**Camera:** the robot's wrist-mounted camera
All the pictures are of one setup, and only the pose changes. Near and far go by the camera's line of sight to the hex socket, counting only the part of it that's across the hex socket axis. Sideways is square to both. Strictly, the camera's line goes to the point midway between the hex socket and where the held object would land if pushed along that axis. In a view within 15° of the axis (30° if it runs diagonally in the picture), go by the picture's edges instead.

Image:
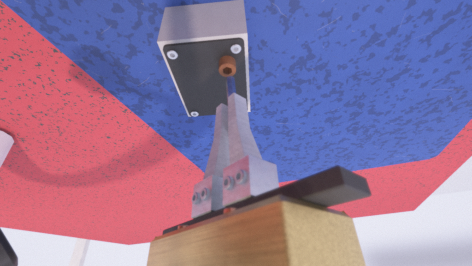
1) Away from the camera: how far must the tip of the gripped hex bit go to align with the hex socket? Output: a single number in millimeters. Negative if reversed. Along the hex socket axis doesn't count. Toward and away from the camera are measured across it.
-0.9
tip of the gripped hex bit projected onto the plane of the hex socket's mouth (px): (229, 71)

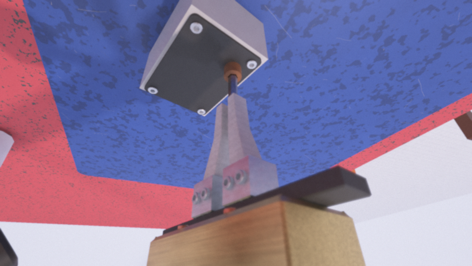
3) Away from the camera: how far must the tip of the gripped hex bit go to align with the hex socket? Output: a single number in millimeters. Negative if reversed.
0.0
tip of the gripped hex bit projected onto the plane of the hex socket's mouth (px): (232, 77)

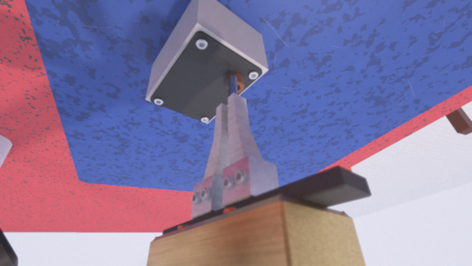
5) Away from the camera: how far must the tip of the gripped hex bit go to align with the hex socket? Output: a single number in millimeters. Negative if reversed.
+9.6
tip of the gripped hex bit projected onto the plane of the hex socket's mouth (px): (232, 77)

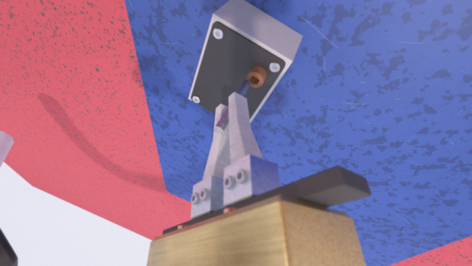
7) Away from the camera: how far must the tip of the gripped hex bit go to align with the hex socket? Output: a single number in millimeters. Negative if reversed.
-2.5
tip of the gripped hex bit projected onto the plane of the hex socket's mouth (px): (248, 80)

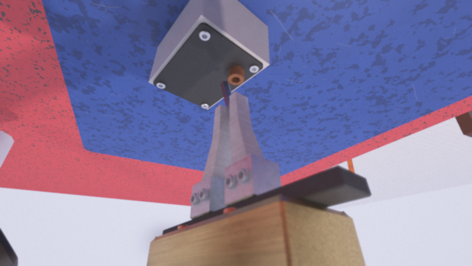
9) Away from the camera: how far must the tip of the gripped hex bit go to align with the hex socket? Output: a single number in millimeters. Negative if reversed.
+5.0
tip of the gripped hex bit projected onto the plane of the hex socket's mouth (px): (225, 74)

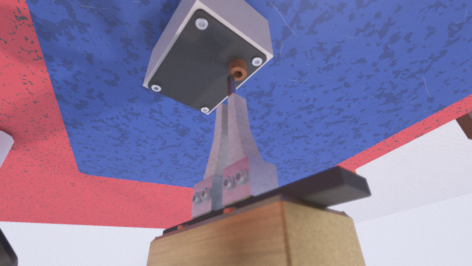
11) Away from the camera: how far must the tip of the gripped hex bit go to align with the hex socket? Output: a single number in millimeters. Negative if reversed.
-2.1
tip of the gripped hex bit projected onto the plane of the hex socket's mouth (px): (231, 77)

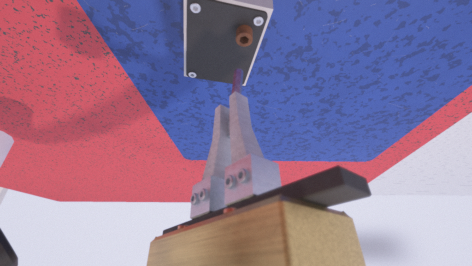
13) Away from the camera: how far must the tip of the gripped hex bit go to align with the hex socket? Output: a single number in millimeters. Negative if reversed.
+0.5
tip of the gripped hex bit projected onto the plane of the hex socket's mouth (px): (239, 39)

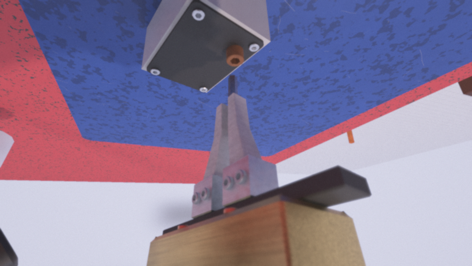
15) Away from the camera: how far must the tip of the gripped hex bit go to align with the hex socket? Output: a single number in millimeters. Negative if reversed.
-2.6
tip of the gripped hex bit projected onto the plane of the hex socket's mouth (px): (232, 63)
